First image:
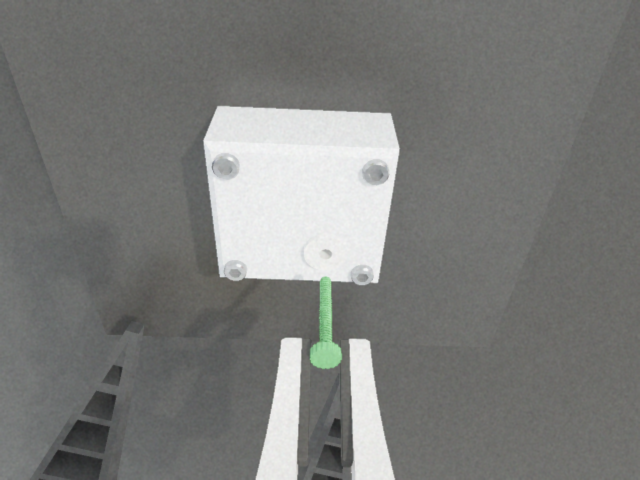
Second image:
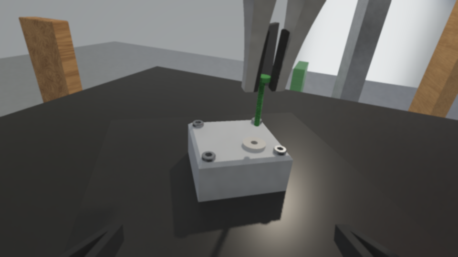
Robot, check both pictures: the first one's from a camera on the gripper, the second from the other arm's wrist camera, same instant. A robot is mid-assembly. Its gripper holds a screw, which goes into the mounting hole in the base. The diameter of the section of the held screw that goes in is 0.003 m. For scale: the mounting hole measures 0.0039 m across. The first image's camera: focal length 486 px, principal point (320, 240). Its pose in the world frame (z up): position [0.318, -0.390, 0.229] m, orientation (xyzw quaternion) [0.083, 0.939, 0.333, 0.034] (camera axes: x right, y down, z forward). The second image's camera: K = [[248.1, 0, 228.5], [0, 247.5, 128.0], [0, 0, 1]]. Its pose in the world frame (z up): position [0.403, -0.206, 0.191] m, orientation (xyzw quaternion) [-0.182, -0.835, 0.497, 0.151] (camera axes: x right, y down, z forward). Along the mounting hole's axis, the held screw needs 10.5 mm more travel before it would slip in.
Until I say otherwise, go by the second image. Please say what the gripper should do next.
It's lined up and straight, so slide it straight in.
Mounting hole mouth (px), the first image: (325, 254)
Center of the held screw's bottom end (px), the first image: (325, 279)
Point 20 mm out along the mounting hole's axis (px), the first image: (325, 305)
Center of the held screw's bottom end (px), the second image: (256, 125)
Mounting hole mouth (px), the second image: (254, 142)
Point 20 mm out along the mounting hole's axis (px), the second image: (259, 108)
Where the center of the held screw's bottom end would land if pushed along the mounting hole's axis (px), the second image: (254, 142)
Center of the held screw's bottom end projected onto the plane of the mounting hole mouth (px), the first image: (325, 254)
